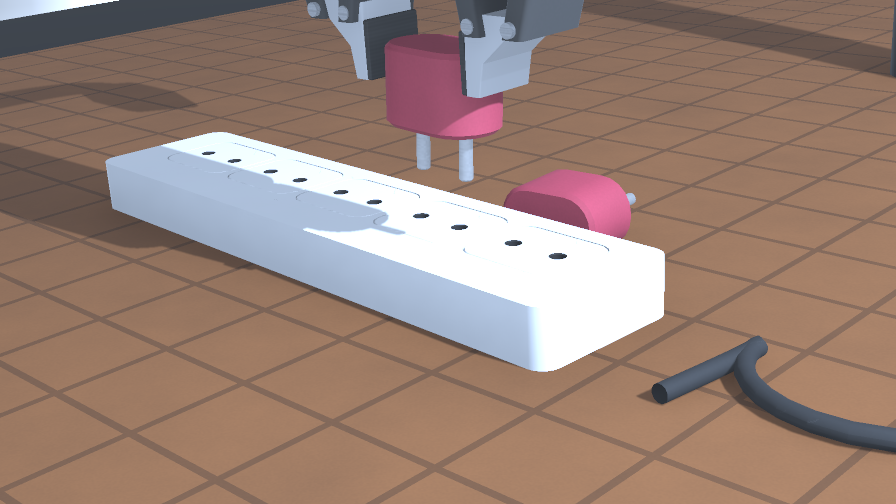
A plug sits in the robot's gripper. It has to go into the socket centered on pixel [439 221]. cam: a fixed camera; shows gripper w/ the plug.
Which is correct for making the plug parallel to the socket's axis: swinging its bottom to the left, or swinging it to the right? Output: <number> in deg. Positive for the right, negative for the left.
+2
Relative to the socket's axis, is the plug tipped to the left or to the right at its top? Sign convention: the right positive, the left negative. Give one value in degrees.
+2
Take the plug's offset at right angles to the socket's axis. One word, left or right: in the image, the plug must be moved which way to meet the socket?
left
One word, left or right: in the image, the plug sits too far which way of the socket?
right
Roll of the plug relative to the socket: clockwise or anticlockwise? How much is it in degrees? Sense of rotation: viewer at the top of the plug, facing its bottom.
Anticlockwise, 1 degree
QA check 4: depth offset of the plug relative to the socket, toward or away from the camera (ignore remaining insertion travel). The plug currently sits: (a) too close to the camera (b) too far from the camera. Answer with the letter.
a
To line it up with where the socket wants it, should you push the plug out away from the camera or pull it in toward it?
Push out
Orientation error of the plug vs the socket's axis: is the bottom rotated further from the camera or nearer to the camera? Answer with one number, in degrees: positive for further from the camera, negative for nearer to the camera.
0
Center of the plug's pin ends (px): (444, 174)
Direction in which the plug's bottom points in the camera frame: [0.01, 0.94, 0.35]
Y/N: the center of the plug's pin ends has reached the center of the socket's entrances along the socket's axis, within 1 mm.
No
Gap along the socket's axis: 24 mm
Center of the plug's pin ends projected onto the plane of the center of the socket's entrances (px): (448, 244)
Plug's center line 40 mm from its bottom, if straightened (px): (438, 48)
